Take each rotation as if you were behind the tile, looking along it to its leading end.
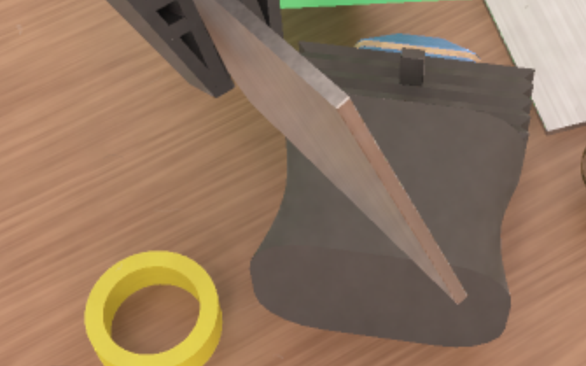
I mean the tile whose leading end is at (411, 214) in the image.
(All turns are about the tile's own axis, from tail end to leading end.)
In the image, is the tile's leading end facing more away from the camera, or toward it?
toward
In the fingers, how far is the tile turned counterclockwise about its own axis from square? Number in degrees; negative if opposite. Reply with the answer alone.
-13
